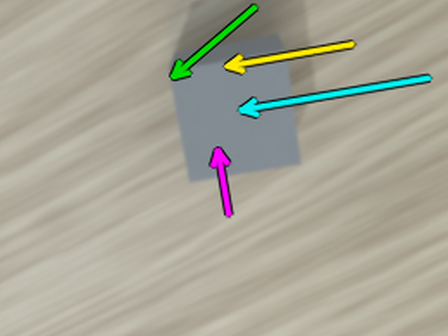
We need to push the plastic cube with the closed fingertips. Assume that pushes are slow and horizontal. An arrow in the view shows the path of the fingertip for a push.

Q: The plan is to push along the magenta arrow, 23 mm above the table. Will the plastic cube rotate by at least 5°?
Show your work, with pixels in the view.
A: The push goes from [228, 214] to [217, 150].
In the view, it goes mostly up.
The center of mass is at [235, 106].
The push's line passes left of the center of mass.
Pushing up, left of the center of mass, turns it clockwise.
Answer: Yes.
